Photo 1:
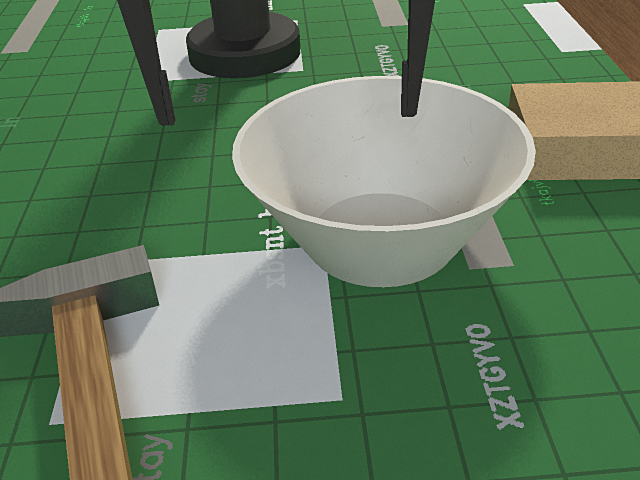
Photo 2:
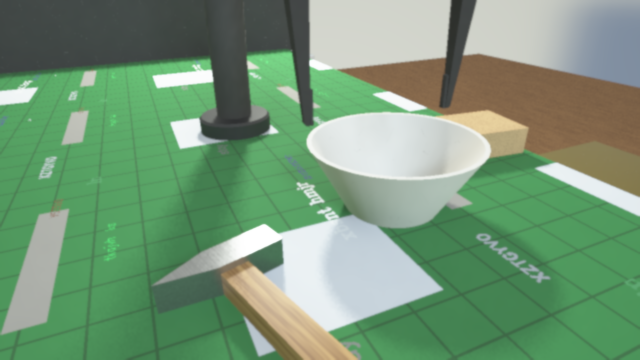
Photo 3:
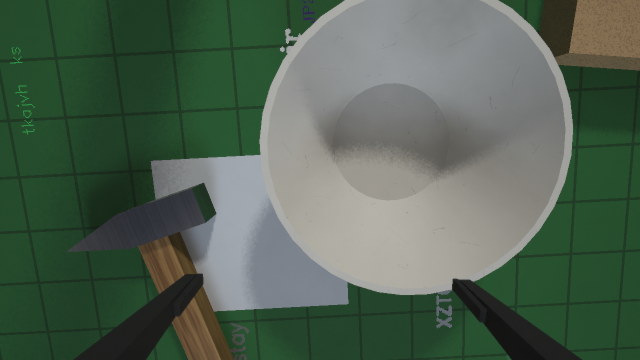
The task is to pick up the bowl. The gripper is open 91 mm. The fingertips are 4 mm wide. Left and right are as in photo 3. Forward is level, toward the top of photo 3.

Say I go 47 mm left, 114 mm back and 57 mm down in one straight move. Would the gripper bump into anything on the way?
No
